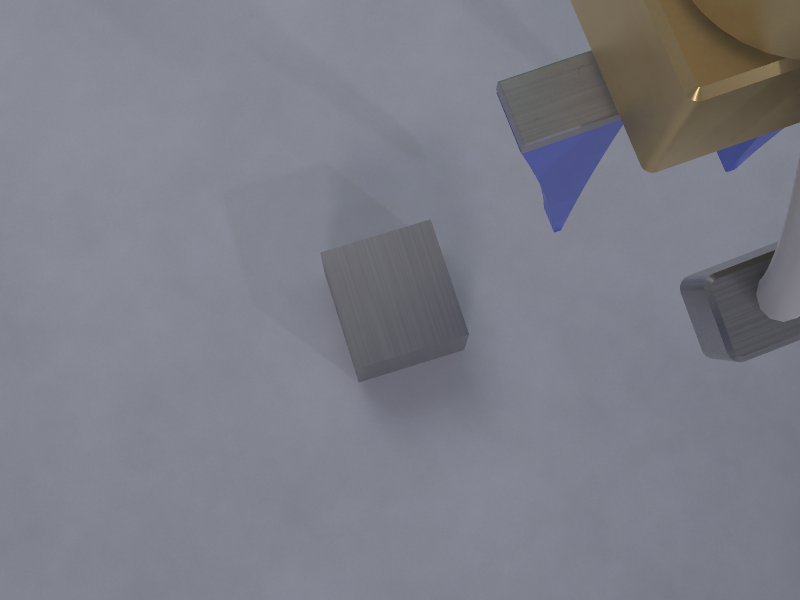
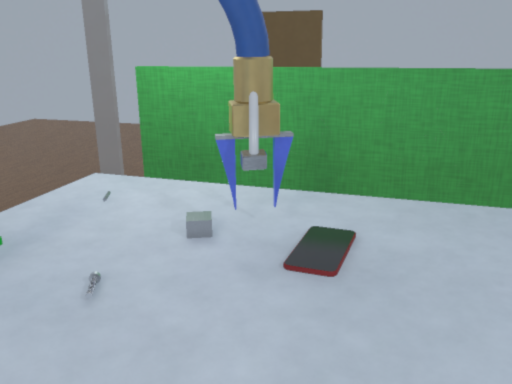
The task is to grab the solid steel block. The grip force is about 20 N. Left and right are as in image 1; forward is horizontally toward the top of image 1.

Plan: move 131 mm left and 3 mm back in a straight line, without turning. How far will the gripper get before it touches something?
All the way
